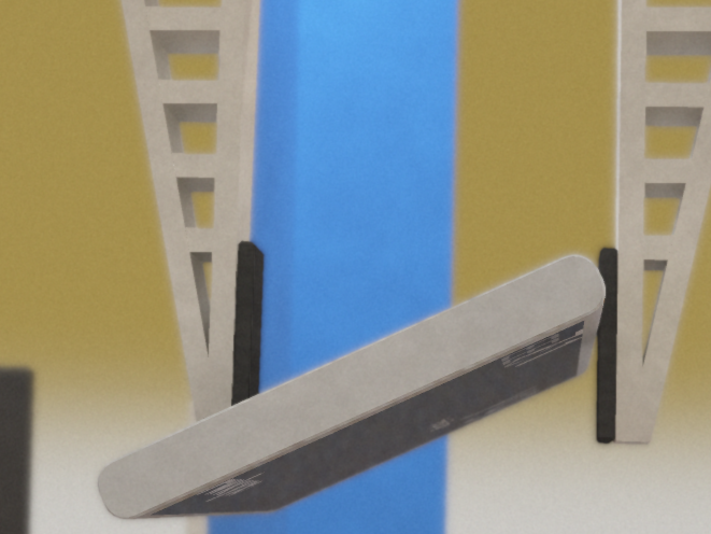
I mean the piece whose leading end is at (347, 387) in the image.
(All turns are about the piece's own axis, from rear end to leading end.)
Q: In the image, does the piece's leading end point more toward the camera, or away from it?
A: Toward
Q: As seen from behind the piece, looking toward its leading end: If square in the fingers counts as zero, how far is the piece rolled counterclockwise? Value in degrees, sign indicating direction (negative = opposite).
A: -26
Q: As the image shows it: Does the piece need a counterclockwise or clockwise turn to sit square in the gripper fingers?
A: Clockwise
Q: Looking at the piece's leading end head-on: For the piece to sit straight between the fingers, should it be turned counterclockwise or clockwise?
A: Clockwise
